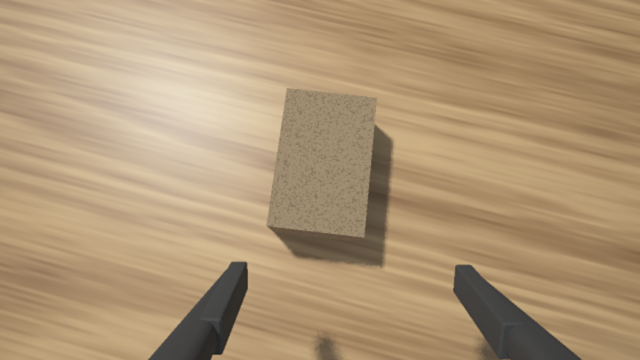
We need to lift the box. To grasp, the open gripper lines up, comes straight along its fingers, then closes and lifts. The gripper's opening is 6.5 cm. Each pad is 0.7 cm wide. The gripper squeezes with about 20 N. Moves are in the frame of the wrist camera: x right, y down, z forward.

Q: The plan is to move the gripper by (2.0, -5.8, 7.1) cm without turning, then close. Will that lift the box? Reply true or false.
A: false

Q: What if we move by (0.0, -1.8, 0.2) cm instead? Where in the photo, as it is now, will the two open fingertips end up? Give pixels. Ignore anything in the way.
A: (249, 219) and (451, 222)

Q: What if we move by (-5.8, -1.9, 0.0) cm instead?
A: (64, 216) and (270, 219)

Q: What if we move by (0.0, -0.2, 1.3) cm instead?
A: (255, 261) and (440, 263)

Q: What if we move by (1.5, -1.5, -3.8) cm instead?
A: (283, 250) and (581, 255)

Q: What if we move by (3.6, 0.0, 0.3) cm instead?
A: (360, 272) and (561, 275)

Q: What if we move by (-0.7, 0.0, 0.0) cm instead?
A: (224, 275) and (430, 278)

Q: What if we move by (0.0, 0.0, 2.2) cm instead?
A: (259, 260) and (432, 262)
